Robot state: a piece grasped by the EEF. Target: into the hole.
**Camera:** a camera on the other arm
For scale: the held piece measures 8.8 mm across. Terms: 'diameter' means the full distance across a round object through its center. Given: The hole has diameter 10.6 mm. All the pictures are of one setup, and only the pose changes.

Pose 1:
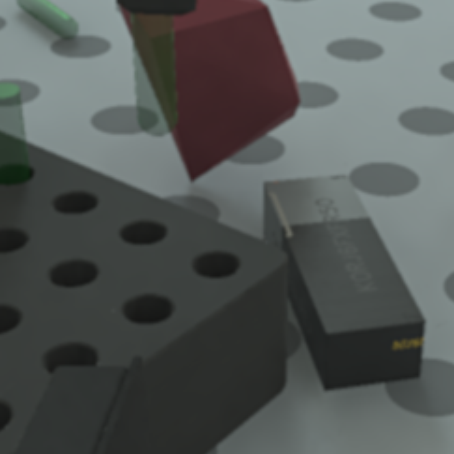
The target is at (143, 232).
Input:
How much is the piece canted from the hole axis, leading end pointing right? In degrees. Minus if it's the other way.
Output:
0
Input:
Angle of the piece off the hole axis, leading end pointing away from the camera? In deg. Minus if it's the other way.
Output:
0

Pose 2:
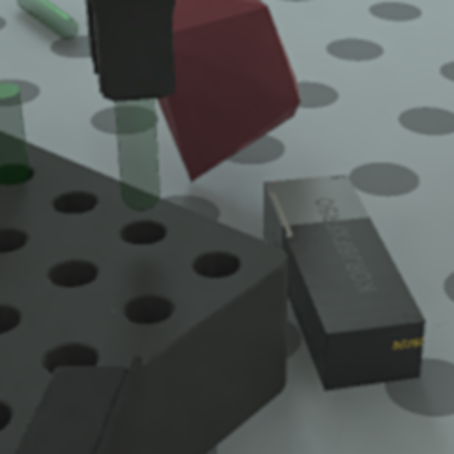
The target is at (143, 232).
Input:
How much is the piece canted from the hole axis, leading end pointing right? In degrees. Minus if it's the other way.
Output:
0
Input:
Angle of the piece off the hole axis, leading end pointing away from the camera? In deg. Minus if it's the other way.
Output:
0

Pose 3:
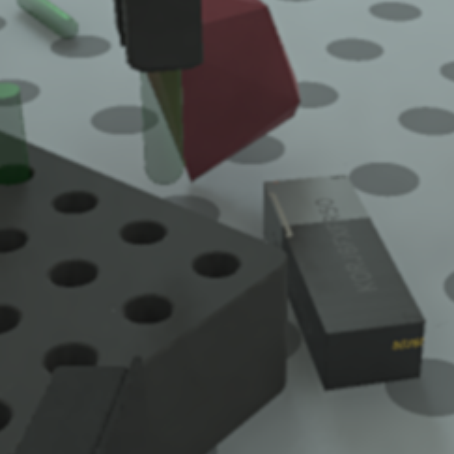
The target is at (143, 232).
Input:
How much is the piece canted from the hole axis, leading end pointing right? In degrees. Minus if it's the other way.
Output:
-1
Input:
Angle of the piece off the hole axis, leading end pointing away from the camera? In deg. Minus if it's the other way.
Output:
0

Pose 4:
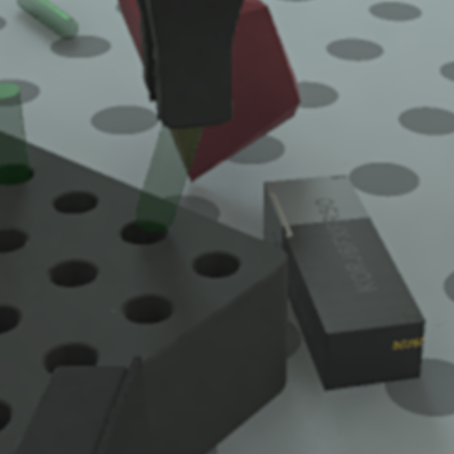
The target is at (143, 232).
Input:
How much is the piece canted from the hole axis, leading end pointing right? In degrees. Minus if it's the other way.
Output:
-18
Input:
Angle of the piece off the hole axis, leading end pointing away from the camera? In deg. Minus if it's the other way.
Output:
-3

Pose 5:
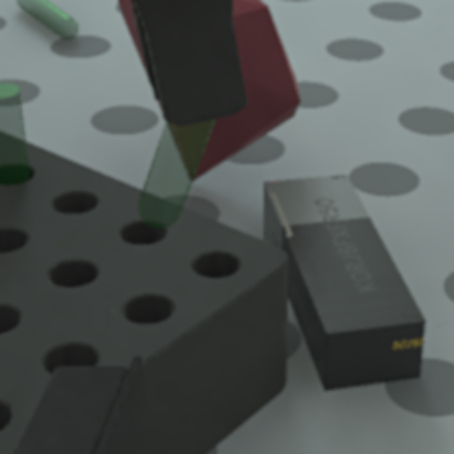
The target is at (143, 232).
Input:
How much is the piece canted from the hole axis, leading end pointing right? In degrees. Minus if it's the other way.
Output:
-18
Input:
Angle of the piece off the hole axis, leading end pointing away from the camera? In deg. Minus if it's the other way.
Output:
10

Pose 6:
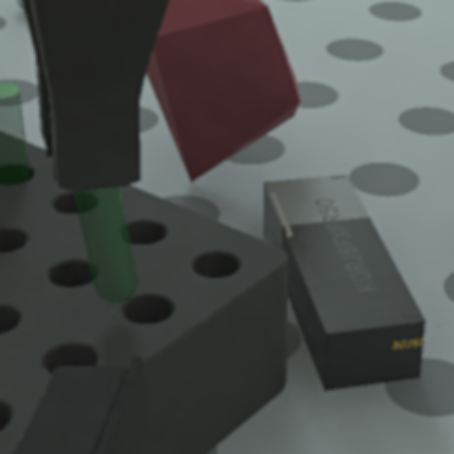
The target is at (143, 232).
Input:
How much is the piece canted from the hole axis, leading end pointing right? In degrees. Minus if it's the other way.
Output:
6

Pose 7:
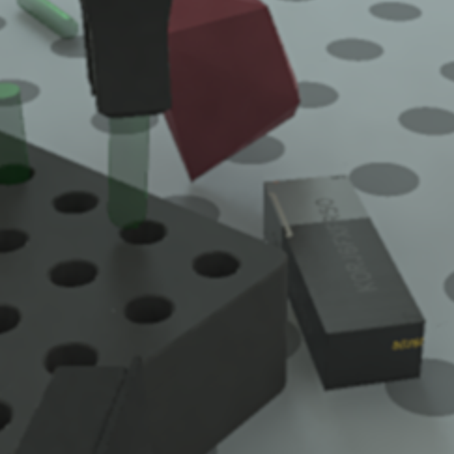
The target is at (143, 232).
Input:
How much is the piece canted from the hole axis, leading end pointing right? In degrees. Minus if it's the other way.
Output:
-5
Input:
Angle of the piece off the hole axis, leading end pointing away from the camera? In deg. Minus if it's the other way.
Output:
-1

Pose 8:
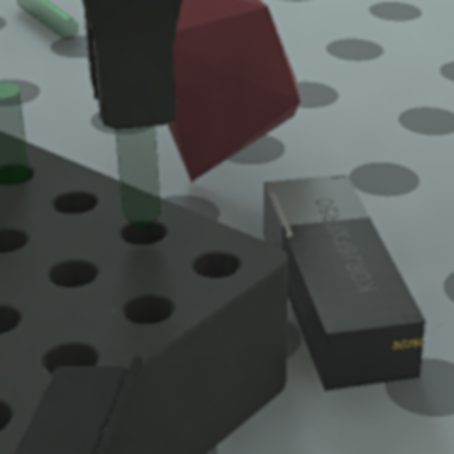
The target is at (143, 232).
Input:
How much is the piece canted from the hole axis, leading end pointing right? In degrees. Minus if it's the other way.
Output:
1
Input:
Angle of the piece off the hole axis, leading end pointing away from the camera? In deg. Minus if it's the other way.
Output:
7
